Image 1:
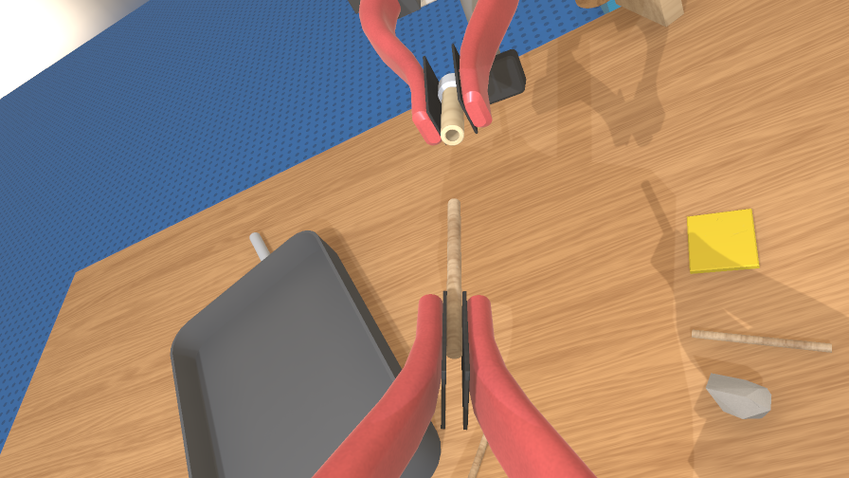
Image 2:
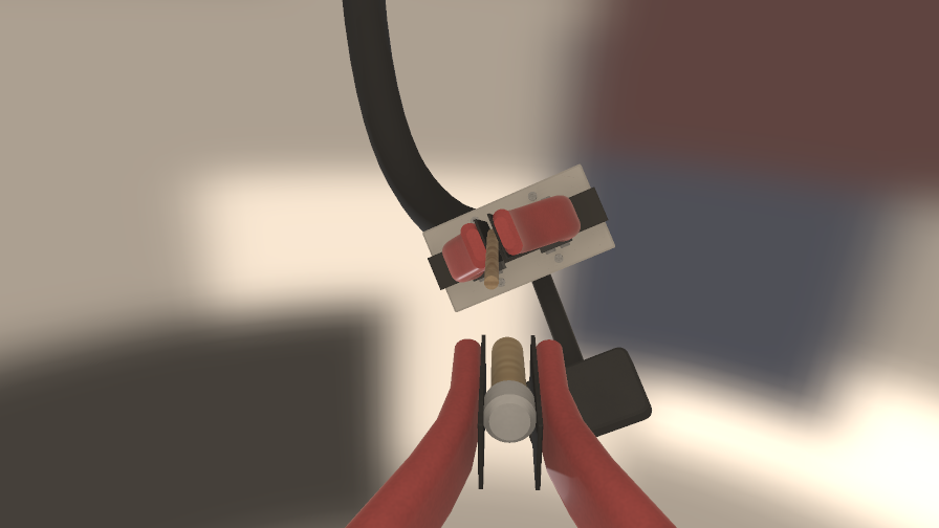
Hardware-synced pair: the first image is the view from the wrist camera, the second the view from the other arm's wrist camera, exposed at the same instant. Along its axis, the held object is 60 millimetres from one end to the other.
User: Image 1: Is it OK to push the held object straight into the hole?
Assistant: Not yet. Move the held object 0.7 mm left and 12.9 mm closer to the camera. Then guide it straight in.

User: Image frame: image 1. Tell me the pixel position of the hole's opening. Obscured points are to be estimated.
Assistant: [452, 136]

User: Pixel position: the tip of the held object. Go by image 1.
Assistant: [454, 203]

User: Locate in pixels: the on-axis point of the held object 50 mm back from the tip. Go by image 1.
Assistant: [454, 321]

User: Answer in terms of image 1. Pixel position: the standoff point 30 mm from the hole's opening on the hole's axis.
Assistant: [452, 189]

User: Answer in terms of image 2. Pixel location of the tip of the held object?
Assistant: [491, 282]

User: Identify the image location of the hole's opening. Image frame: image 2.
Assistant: [507, 351]

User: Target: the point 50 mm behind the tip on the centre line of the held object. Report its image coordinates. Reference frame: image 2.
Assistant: [492, 240]

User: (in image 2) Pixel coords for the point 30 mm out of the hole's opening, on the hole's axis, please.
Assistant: [506, 311]

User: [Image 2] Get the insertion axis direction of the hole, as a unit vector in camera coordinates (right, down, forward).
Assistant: [-0.04, 0.26, -0.96]

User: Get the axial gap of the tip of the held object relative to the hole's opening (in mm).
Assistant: 20.6 mm

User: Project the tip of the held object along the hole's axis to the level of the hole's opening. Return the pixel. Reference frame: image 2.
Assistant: [490, 306]

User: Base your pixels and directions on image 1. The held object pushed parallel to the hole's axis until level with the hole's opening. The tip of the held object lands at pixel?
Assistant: [454, 167]

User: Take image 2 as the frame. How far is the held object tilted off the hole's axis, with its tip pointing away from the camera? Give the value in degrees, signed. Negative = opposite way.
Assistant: 0
